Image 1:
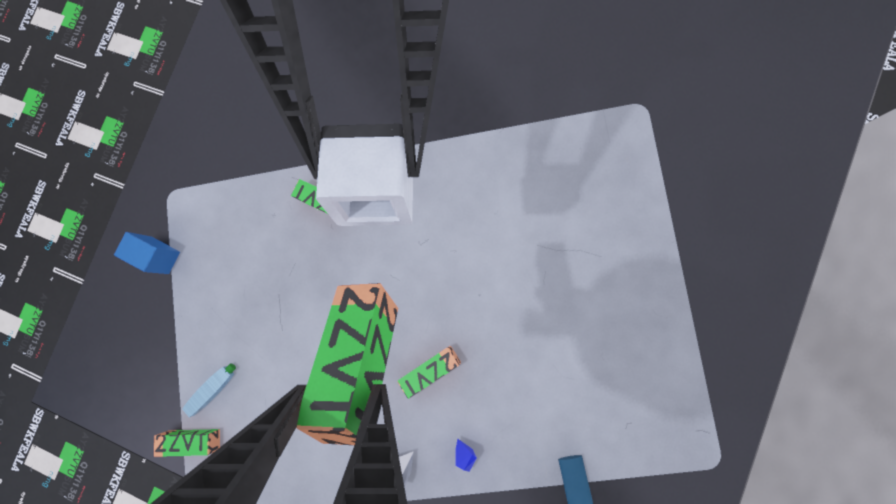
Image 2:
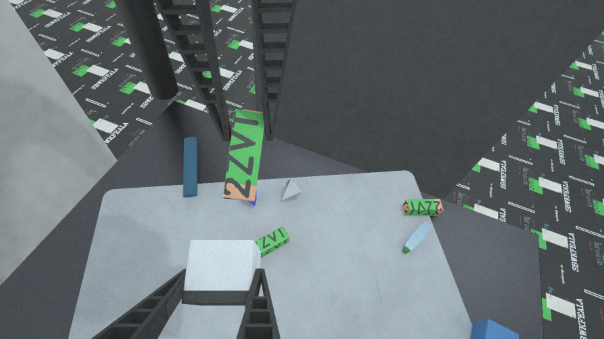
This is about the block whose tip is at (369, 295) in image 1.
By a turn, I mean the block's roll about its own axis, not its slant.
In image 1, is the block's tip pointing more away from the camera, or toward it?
Away

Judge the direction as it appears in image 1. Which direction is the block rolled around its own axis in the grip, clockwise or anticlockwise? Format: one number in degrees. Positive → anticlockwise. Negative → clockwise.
+16

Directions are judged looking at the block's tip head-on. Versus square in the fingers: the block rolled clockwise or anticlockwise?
Clockwise

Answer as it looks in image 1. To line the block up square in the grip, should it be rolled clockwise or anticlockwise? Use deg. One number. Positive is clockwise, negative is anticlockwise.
+16

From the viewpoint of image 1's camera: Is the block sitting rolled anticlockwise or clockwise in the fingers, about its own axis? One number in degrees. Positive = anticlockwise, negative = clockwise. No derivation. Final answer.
+16
